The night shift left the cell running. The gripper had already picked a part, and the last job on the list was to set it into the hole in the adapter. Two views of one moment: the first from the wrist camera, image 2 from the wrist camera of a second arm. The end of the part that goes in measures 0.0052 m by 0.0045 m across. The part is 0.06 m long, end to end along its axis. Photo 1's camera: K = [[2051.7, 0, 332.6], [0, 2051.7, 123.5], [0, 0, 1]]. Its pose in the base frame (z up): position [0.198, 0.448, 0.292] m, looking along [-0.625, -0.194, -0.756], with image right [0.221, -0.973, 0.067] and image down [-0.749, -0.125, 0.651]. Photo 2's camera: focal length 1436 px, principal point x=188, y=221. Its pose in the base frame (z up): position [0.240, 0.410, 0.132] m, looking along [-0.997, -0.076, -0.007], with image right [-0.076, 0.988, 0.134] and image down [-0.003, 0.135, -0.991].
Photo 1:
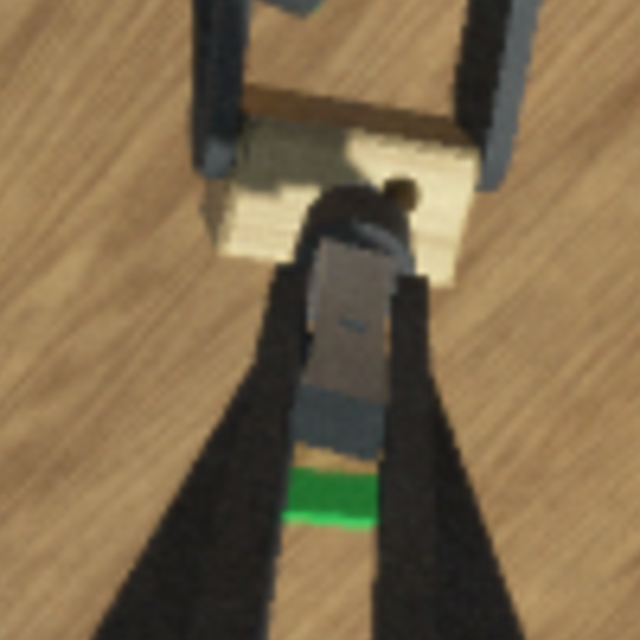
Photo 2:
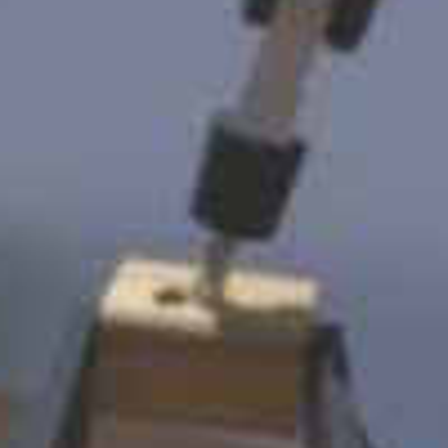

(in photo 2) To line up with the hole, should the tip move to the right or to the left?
left

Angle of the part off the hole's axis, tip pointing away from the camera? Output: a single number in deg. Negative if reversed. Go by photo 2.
-1.6

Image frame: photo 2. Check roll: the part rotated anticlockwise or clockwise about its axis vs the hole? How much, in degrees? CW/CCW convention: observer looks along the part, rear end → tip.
Unclear from this view: probably between 17.0° clockwise and 18.0° anticlockwise. I'd look again from closer, or from another side.

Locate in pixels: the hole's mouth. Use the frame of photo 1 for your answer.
x=398, y=196

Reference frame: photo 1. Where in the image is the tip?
x=360, y=195

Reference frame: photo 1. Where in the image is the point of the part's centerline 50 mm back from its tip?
x=342, y=374

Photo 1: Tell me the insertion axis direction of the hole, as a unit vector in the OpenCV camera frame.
[-0.20, -0.28, 0.94]

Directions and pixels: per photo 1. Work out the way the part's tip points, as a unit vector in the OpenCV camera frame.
[0.05, -0.29, 0.96]

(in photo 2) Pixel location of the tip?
x=205, y=295

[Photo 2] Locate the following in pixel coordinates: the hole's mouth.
x=171, y=297

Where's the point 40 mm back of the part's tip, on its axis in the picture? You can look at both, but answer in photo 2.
x=299, y=18

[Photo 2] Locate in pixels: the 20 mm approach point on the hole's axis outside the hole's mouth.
x=177, y=160

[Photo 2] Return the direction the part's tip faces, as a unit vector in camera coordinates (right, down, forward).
[-0.28, 0.88, 0.39]

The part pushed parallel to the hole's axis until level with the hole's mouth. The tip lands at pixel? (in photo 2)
x=205, y=300

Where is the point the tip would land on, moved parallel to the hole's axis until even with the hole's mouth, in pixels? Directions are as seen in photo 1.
x=359, y=193

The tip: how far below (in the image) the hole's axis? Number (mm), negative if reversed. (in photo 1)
-1

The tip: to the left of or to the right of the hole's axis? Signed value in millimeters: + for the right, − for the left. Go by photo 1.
-5
